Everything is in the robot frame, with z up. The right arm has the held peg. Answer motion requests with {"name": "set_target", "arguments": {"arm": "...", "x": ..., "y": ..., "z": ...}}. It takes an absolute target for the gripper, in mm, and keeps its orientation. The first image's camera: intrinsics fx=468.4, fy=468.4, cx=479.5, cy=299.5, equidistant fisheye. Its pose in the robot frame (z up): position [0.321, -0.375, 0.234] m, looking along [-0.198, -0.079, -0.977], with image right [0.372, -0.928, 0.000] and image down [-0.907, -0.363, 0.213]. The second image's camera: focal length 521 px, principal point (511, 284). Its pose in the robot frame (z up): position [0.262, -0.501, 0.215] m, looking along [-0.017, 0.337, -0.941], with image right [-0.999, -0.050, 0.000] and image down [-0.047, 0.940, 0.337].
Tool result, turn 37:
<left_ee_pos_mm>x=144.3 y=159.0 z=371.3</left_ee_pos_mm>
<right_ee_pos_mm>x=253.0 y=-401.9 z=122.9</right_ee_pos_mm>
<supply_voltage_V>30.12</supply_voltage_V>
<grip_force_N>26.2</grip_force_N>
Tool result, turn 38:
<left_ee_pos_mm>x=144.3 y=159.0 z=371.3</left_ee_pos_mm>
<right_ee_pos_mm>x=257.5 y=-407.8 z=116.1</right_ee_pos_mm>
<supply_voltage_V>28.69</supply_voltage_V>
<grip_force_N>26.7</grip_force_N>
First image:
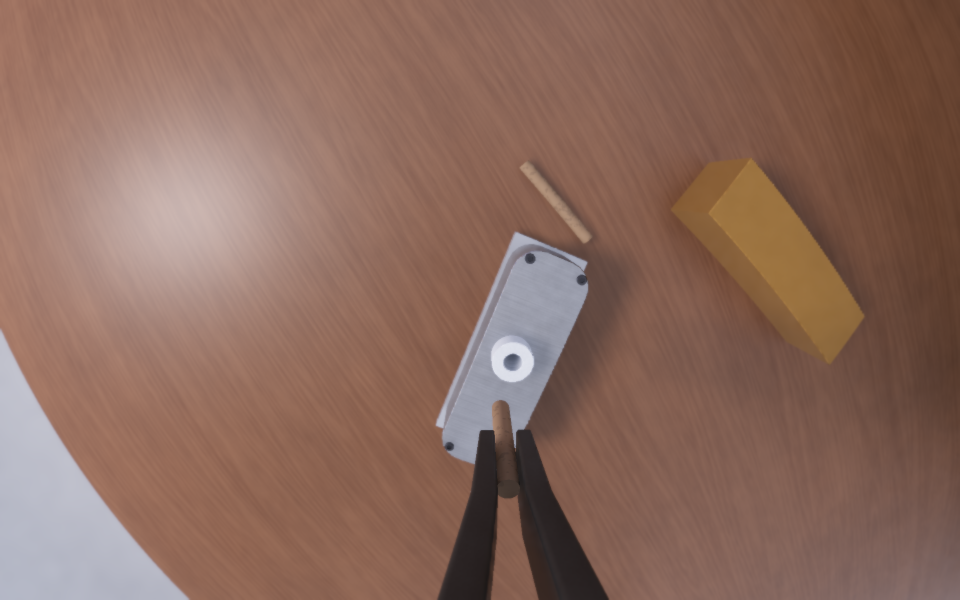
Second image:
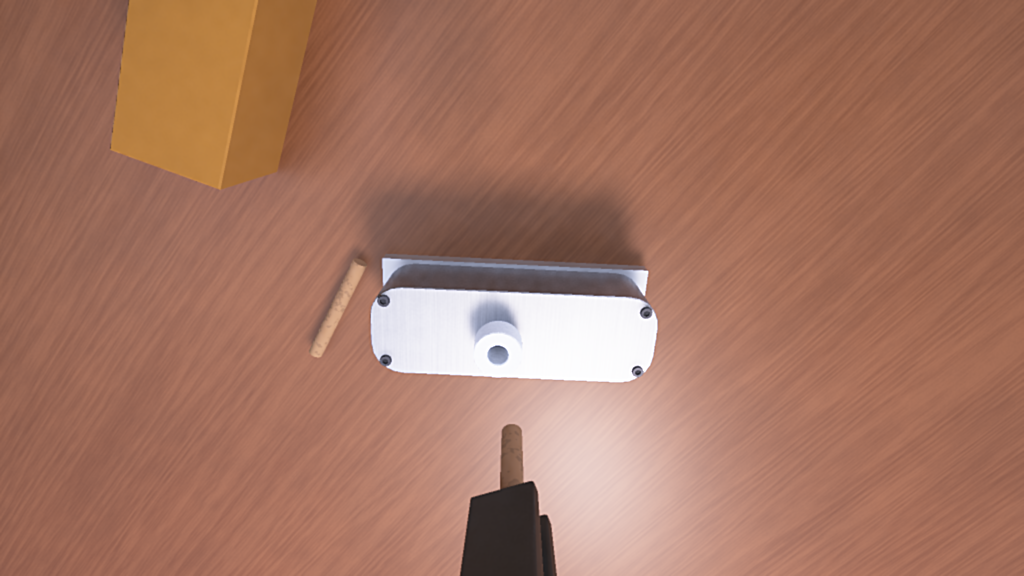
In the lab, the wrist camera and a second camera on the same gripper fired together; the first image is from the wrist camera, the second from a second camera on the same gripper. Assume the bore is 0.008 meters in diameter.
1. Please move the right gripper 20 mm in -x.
{"name": "set_target", "arguments": {"arm": "right", "x": 237.5, "y": -407.8, "z": 116.1}}
